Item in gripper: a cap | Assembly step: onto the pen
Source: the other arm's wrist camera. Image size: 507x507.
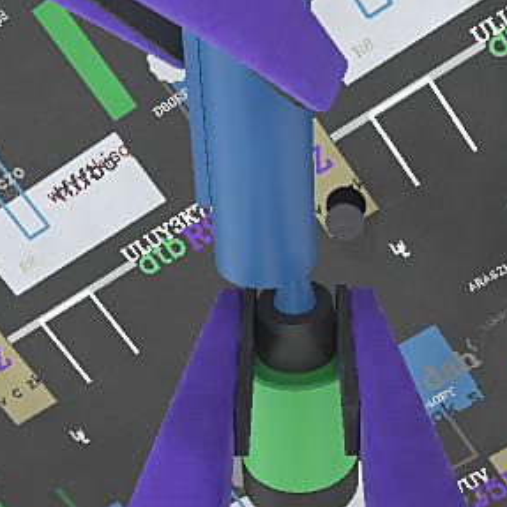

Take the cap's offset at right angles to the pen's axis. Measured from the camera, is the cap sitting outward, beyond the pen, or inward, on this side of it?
Outward
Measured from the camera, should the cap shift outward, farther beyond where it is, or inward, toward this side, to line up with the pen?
Inward
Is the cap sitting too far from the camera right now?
Yes
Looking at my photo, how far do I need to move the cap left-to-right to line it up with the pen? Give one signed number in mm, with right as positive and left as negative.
+5.0 mm
